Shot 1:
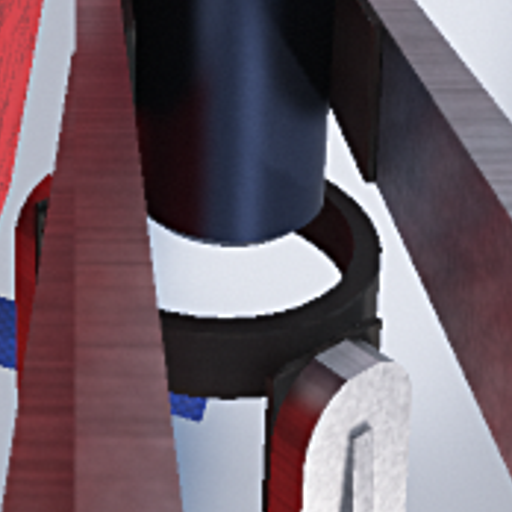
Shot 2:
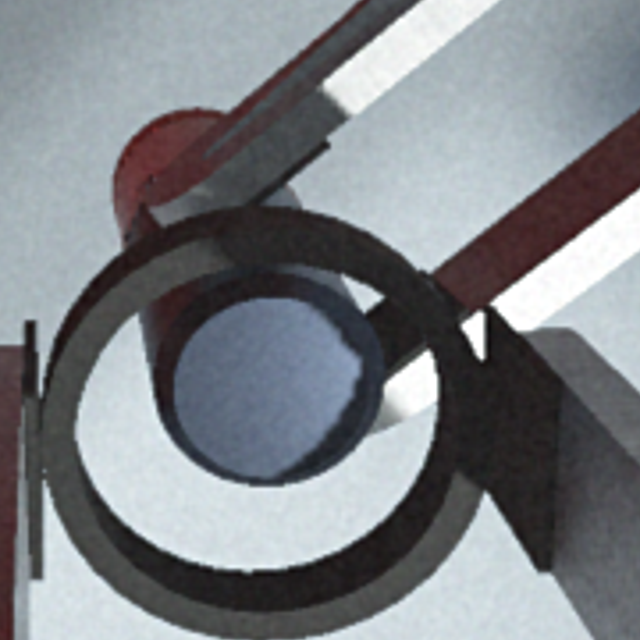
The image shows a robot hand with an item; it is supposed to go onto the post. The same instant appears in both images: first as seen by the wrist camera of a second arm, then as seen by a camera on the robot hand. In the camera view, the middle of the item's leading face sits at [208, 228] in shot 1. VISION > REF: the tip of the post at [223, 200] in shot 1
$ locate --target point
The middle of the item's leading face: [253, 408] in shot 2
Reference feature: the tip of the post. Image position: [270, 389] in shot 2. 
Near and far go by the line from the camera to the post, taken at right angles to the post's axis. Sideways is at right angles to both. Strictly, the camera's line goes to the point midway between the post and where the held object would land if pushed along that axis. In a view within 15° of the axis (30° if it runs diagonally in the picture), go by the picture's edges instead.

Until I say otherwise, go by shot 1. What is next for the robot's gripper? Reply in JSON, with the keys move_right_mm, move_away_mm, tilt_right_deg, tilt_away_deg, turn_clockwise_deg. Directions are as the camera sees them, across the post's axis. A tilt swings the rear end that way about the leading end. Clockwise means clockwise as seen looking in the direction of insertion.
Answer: {"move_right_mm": 1.8, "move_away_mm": -1.6, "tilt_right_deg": 0, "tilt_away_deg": 0, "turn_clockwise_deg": 0}
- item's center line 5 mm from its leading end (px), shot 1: [207, 263]
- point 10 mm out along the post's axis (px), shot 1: [221, 270]
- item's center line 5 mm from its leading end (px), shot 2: [259, 428]
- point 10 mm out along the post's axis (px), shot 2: [285, 428]
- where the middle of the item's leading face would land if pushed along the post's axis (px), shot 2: [246, 388]
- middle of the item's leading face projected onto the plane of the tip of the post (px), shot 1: [209, 192]
